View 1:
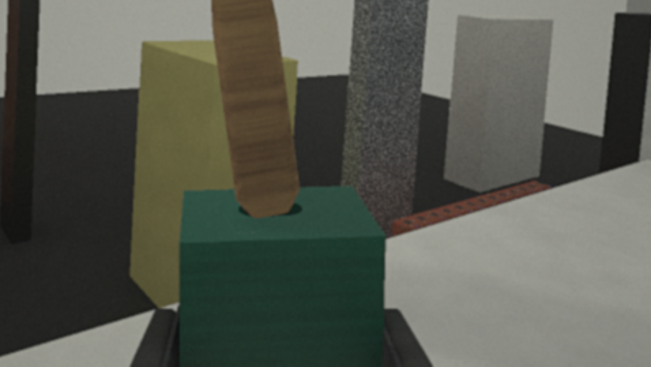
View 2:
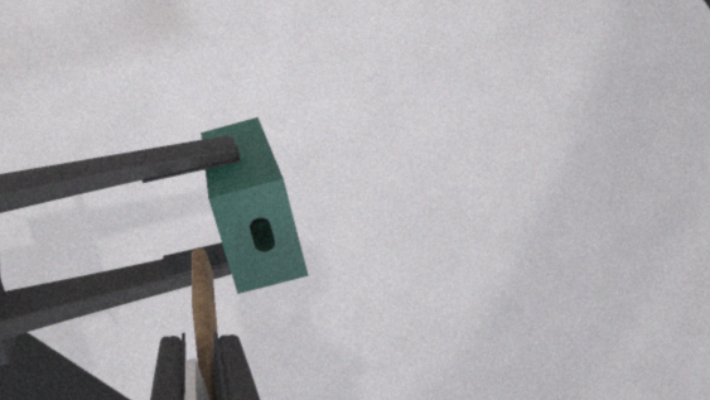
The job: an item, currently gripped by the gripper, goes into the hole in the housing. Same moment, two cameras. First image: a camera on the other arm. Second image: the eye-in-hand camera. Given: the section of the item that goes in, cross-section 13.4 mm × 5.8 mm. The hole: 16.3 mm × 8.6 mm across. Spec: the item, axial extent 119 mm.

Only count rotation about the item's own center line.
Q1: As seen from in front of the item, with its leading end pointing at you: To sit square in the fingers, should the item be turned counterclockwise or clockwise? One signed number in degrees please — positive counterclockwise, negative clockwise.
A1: 17.8
